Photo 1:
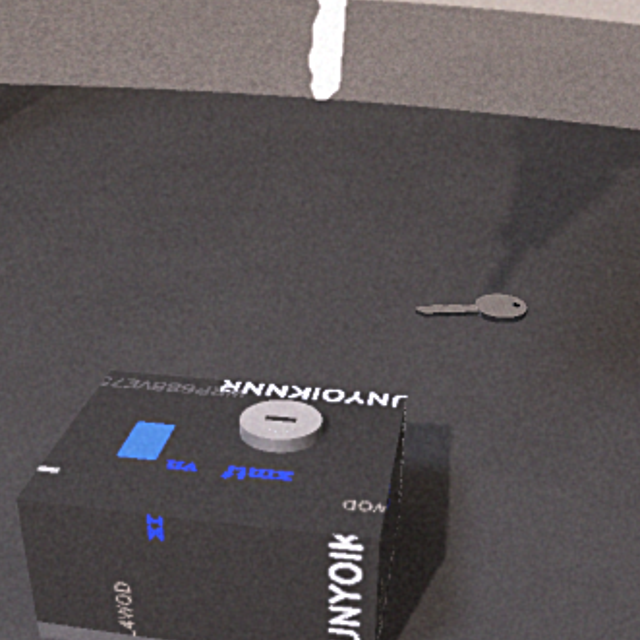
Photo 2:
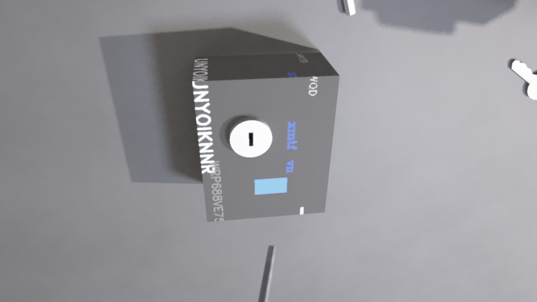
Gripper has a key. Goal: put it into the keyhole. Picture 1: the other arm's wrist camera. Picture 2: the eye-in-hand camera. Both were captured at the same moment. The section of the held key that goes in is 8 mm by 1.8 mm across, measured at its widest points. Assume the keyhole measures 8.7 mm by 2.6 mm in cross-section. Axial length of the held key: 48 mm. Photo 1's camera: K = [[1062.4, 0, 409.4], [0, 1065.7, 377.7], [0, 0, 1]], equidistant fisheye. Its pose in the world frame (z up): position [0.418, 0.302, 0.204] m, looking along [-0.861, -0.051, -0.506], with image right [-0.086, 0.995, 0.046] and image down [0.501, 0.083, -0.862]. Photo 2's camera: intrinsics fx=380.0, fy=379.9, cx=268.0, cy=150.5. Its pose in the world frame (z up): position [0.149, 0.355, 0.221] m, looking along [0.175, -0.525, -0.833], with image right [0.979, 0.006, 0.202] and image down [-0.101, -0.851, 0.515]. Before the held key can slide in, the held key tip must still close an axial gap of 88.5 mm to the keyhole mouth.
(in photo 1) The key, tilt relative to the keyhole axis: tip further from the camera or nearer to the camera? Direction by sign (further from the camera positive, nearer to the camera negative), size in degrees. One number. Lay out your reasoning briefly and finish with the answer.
If it were straight, the key would be seen about 79° from end-on
It's seen about 94° from end-on
Its rear end leans 94 - 79 = 15° further from the camera, so its tip points nearer to the camera
=> -15
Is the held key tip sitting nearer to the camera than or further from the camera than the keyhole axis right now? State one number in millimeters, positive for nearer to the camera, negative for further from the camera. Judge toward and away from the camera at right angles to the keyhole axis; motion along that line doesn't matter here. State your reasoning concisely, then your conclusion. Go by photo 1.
Photo 1: tip at (321, 99), keyhole at (280, 419)
Photo 2: tip at (272, 248), keyhole at (251, 139)
Let g be the gap along the axis, d the offset away from photo 1's camera, and s the offset to the right in photo 1
s ≈ 9.4 mm
In photo 1 it looks 77.3 mm out along the axis: 0.88 g + 0.48 d - 0.01 s = 77.3
In photo 2 it looks 0.6 mm across the axis (right is positive): -1.0 d - 0.04 s = 0.6
Solving: g = 88.5 mm, d = -1.0 mm
=> 1.0
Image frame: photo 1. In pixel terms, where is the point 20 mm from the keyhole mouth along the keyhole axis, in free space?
(280, 352)
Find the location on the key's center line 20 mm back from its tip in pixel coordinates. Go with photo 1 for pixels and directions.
(327, 18)
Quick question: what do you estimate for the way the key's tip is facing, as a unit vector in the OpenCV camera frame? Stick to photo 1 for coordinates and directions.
[-0.07, 0.98, 0.19]
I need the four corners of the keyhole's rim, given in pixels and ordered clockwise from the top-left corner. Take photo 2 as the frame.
(248, 132), (253, 132), (253, 146), (248, 146)
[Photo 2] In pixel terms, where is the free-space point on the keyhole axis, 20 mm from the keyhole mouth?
(254, 159)
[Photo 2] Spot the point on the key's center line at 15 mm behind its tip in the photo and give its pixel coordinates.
(266, 285)
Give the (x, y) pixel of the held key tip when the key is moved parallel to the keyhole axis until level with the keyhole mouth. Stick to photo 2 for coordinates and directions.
(249, 123)
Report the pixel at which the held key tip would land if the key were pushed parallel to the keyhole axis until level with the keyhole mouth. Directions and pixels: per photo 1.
(315, 420)
